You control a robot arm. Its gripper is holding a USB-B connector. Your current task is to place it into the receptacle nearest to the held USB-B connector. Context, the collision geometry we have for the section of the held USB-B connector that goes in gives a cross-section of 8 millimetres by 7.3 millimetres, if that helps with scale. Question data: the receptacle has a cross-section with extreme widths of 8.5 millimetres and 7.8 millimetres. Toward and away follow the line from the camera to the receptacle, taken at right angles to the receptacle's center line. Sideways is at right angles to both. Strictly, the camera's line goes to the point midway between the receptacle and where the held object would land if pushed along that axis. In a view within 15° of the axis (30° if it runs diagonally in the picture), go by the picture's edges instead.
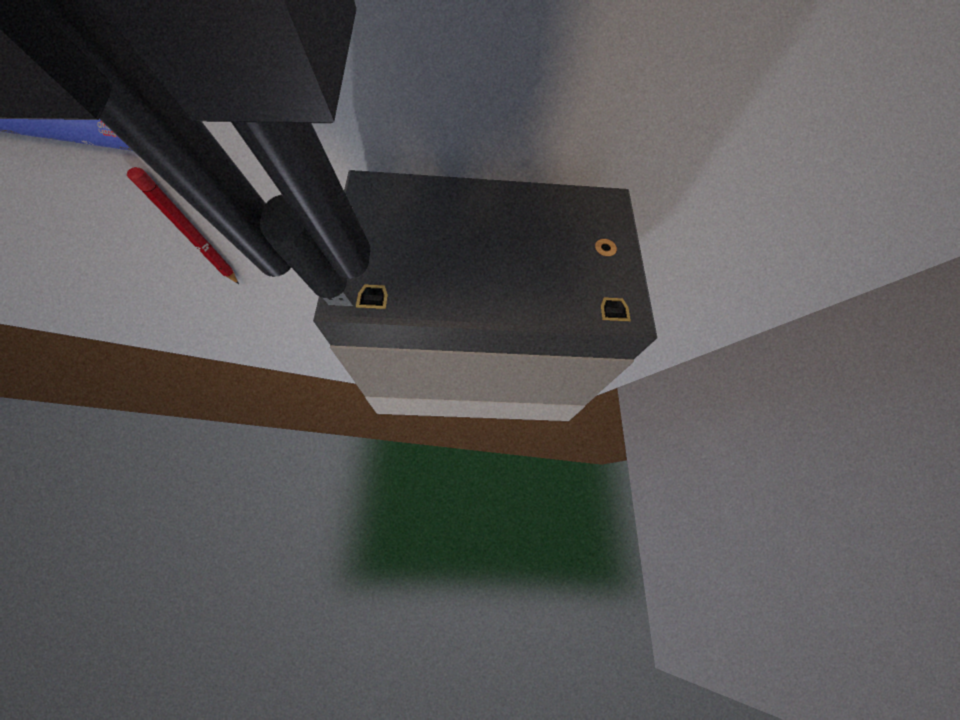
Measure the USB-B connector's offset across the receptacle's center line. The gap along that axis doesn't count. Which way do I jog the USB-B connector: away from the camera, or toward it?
away

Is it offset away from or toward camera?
Toward

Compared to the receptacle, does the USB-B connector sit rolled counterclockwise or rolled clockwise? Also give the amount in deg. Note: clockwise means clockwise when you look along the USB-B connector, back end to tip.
0 deg

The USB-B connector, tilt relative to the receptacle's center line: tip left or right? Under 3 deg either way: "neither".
right

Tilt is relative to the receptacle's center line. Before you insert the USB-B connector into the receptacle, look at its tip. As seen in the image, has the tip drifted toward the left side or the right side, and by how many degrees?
The right side, 5 degrees

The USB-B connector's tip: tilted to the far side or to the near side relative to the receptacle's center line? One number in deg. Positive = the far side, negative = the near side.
8

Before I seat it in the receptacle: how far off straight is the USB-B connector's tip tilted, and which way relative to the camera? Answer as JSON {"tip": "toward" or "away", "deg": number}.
{"tip": "away", "deg": 8}

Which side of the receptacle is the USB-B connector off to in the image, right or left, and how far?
Left, 9.3 mm

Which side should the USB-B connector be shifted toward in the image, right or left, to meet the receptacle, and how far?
Right, 9.3 mm
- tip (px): (342, 295)
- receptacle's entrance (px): (372, 296)
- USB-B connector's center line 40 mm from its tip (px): (288, 224)
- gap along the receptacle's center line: 8.8 mm
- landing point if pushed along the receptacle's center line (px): (349, 309)
